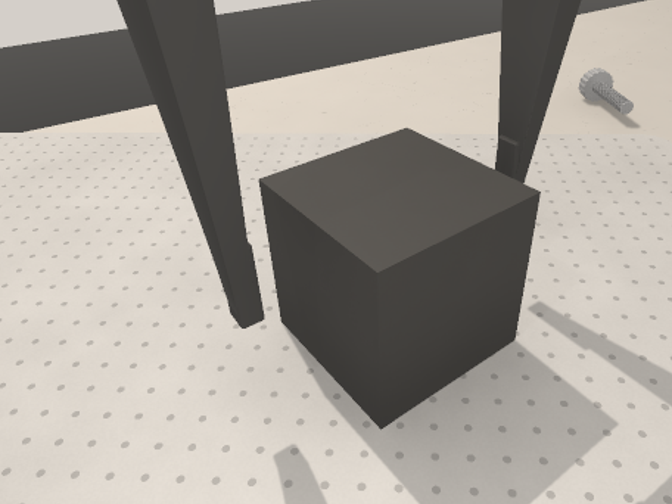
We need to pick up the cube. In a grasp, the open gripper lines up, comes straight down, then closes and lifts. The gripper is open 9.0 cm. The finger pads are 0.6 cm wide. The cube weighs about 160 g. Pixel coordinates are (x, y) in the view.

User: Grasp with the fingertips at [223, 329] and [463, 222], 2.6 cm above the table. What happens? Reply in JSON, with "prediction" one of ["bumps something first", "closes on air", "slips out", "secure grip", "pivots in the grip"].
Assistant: {"prediction": "secure grip"}
